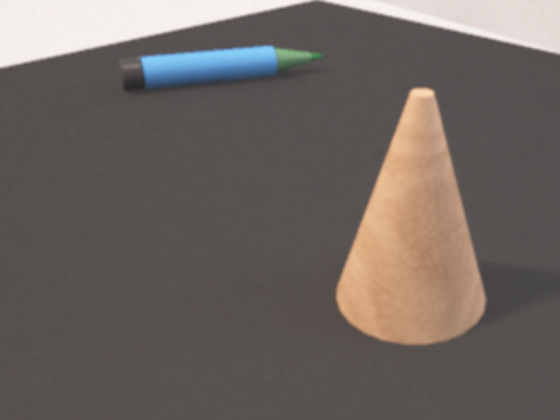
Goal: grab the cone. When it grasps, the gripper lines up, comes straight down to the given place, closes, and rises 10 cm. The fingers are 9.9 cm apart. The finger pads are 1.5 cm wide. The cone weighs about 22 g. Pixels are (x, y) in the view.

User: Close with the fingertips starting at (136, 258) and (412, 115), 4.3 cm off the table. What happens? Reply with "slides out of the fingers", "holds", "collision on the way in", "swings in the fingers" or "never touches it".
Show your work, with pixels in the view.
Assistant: Way in: clear.
Between the pads: nothing. They close 0.4 cm to the side of it.
Answer: never touches it
